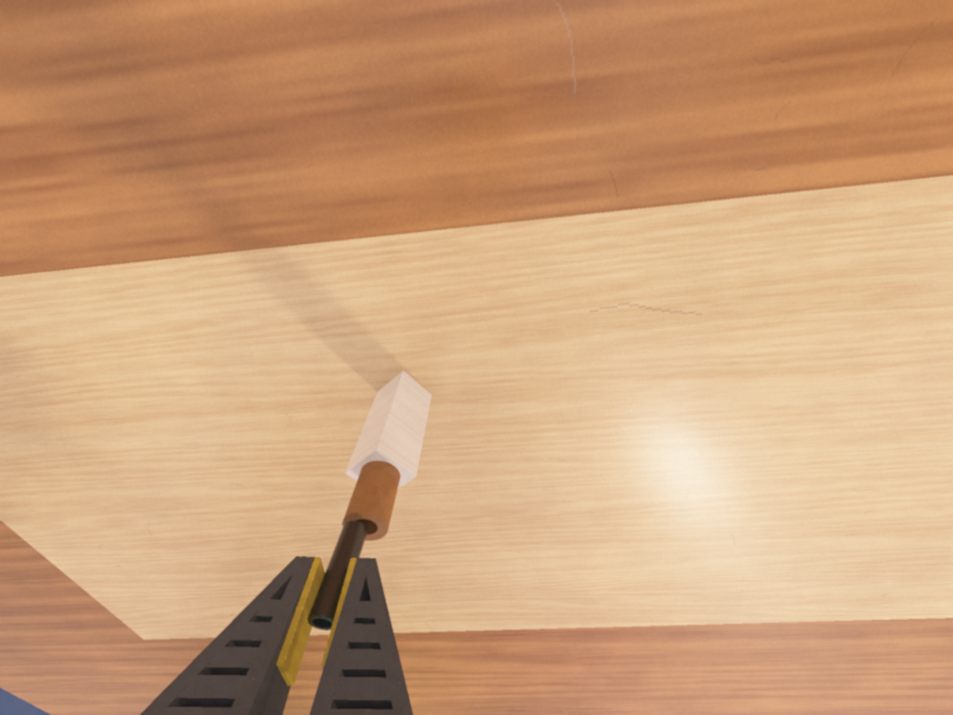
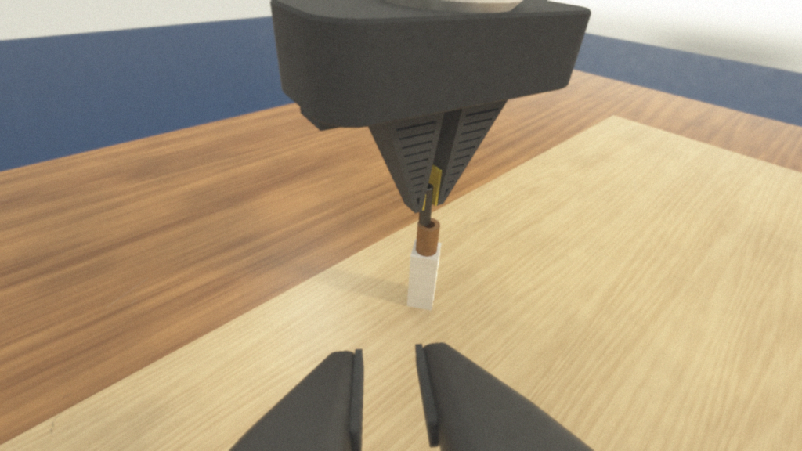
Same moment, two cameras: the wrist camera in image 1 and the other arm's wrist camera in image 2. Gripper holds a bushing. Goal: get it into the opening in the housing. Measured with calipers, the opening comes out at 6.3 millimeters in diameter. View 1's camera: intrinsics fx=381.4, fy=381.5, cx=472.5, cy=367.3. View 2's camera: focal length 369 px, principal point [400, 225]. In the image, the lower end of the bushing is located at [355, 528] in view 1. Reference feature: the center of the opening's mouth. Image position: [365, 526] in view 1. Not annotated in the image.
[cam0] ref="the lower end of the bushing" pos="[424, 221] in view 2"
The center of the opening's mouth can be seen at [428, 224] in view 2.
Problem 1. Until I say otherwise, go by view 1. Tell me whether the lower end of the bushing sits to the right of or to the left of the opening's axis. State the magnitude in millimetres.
Left, 2 mm
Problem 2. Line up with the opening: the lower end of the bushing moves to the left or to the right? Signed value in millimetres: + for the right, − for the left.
2
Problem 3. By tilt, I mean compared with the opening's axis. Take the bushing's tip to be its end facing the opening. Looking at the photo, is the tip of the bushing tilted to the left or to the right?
To the right.
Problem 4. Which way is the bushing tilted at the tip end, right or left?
Right
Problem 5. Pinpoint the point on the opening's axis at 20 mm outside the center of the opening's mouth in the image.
[339, 613]
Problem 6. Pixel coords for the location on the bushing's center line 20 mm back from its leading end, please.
[324, 617]
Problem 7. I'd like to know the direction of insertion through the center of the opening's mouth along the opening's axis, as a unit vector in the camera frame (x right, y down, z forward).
[0.02, -0.53, 0.85]
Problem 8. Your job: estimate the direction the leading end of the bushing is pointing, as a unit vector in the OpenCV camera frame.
[0.05, -0.53, 0.85]
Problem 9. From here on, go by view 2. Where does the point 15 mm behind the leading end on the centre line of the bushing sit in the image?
[426, 196]
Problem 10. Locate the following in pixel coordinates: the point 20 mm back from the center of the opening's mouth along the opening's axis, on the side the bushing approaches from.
[432, 190]
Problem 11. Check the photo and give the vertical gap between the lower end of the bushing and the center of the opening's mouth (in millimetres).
2 mm
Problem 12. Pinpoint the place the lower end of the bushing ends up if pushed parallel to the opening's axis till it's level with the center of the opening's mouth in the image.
[424, 224]
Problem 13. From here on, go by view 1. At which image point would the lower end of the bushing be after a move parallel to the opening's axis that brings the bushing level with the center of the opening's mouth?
[357, 523]
